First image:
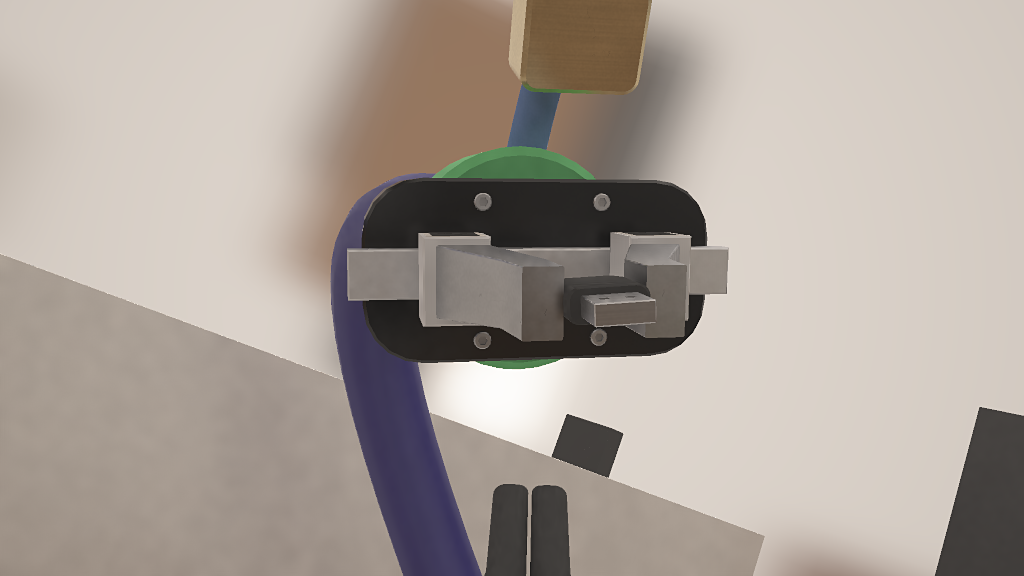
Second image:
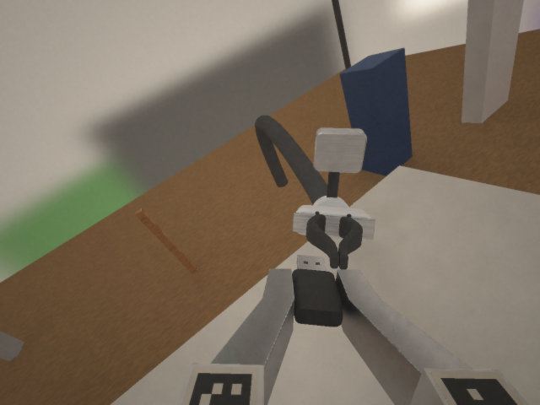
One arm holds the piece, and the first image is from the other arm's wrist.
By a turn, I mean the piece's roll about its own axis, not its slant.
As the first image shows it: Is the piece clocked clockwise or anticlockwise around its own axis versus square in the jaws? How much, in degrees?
Anticlockwise, 3°
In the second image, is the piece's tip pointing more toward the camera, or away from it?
Away
